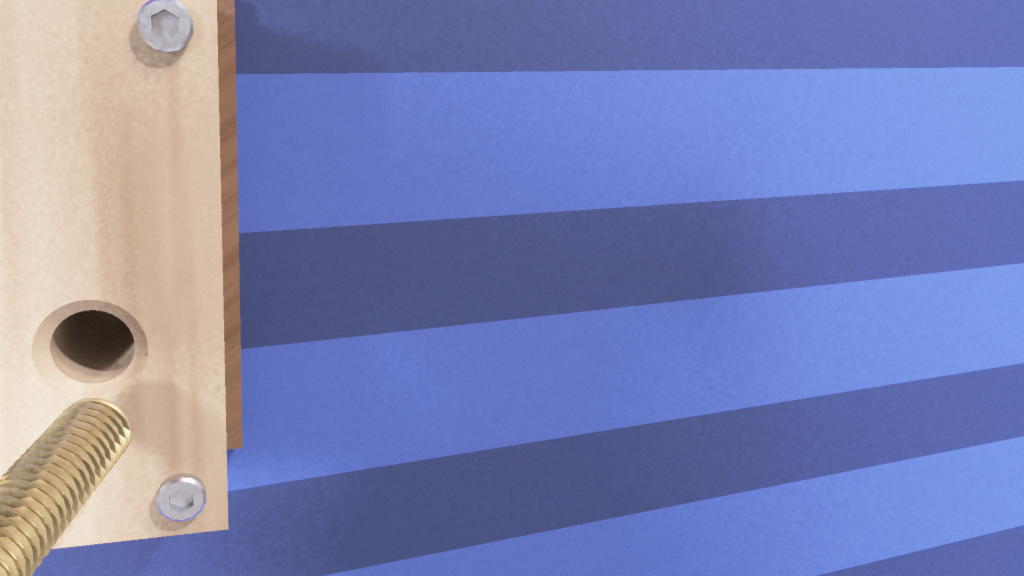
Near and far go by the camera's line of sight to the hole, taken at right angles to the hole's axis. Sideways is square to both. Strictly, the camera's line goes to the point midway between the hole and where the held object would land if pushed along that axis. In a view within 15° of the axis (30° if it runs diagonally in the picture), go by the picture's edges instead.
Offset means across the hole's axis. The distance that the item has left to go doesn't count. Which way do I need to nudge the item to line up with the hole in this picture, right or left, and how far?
Left, 4.0 mm

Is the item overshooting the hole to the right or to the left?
right

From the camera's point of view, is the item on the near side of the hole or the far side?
The far side.

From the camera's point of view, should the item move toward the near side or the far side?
Toward the near side.

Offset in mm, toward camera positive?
-5.6 mm

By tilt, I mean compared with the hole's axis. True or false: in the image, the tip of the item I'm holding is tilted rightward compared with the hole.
True

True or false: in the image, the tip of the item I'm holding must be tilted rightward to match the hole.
False

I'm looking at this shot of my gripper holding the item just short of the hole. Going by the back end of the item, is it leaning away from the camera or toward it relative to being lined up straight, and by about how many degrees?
Away from the camera, 16°

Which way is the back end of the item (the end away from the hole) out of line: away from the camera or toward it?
Away from the camera
